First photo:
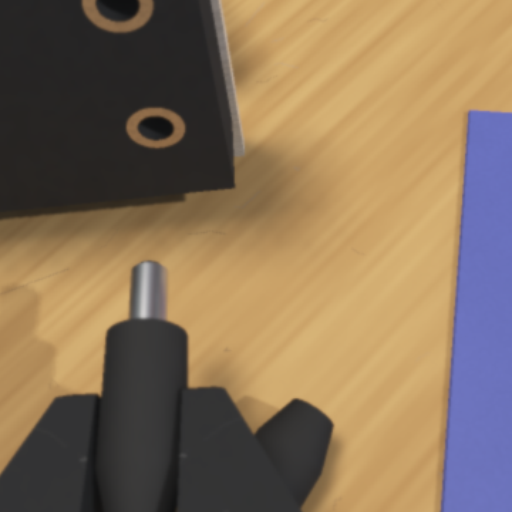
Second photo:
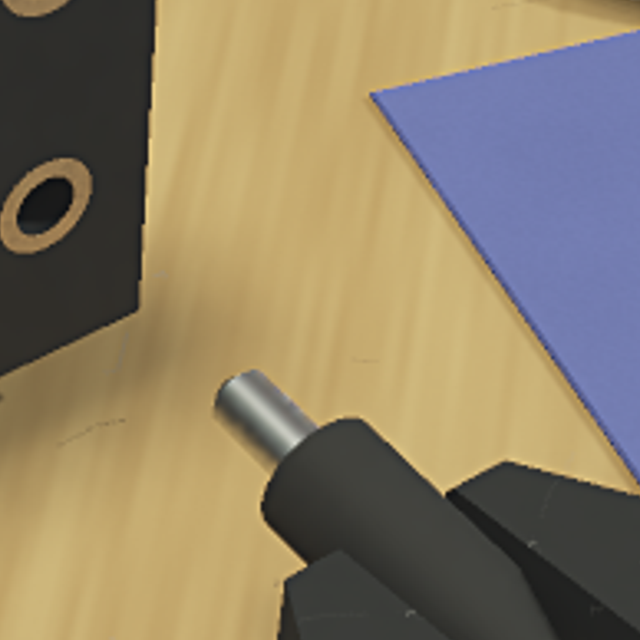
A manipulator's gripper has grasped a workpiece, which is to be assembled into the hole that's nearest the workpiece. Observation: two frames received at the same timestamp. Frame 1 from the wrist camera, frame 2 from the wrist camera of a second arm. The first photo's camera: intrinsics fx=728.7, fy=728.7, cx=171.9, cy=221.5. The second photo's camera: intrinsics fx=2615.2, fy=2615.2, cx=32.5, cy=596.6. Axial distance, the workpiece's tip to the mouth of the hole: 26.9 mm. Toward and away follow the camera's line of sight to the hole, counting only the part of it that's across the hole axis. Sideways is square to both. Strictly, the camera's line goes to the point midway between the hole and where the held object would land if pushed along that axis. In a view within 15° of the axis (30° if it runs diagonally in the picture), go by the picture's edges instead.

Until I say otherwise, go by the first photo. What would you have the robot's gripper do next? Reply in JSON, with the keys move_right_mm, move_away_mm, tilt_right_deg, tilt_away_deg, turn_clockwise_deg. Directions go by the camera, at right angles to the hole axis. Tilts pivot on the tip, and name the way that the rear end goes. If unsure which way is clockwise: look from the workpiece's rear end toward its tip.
{"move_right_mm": 0.0, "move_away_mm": 0.0, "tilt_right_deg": 0, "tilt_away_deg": 0, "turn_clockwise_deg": 0}
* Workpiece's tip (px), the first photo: (150, 267)
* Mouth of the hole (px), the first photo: (155, 128)
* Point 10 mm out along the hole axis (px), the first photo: (153, 175)
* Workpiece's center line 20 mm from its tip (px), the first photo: (144, 400)
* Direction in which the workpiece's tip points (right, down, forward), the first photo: [0.02, -0.82, 0.57]
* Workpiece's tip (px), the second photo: (233, 391)
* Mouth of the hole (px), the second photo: (45, 206)
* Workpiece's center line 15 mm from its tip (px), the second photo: (349, 505)
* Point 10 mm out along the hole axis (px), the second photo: (112, 272)
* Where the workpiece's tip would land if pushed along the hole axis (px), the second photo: (44, 205)
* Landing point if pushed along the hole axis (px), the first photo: (155, 128)
